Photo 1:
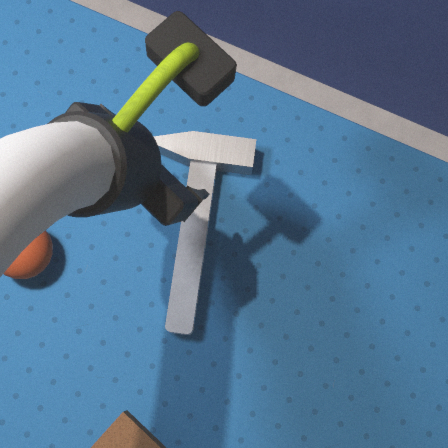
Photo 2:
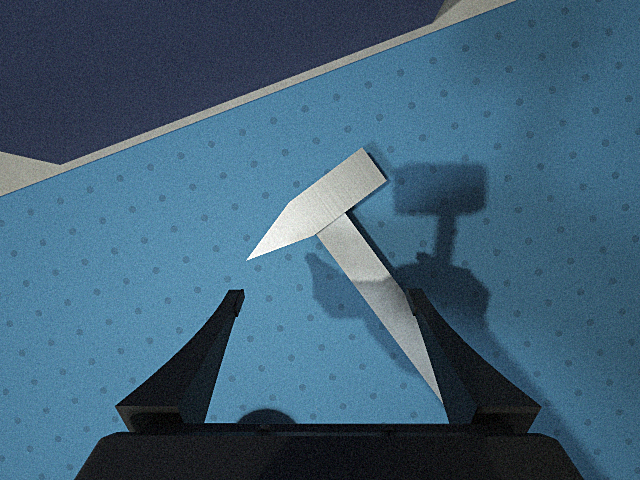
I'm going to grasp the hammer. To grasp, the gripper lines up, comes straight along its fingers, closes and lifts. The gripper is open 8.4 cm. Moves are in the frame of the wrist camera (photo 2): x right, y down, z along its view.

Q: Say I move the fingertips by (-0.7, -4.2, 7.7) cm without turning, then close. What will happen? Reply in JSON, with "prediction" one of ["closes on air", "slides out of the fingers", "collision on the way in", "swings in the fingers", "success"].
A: {"prediction": "slides out of the fingers"}
